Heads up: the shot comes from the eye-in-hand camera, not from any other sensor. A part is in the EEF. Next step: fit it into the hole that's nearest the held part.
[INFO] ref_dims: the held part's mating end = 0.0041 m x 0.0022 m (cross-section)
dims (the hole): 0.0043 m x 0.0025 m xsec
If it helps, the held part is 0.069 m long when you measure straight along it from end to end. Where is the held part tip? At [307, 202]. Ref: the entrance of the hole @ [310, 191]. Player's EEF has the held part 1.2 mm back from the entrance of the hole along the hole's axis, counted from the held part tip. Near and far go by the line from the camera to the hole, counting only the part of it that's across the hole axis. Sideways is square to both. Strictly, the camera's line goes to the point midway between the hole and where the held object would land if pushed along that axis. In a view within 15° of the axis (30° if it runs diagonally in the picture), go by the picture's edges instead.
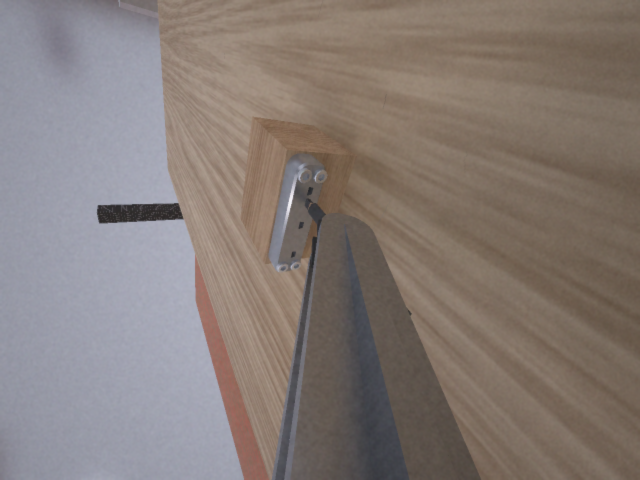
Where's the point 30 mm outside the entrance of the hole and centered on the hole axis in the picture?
[346, 229]
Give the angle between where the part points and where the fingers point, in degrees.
26 deg
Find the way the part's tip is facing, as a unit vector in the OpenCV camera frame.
[-0.43, -0.59, 0.68]
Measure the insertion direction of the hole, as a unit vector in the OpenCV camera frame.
[-0.48, -0.60, 0.64]
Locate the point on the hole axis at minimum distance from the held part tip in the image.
[311, 192]
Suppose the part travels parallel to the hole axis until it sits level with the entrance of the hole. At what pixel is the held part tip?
[306, 200]
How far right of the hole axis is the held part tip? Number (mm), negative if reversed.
-4.2
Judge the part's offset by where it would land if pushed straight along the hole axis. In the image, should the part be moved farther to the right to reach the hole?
Yes
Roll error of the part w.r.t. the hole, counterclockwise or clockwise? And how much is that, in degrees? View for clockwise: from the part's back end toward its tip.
Can't tell exactly from this view: probably between 10 deg clockwise and 24 deg counterclockwise. A closer look or another angle would help.
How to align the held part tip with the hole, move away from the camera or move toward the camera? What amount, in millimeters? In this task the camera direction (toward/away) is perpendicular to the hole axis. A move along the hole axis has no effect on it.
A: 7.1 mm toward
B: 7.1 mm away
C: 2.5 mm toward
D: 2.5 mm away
C
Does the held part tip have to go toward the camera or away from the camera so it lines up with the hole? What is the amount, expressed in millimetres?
Toward, 2.5 mm
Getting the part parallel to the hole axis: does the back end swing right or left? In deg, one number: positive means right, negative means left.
2
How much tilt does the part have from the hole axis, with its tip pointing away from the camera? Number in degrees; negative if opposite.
3
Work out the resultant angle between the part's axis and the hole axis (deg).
4 deg
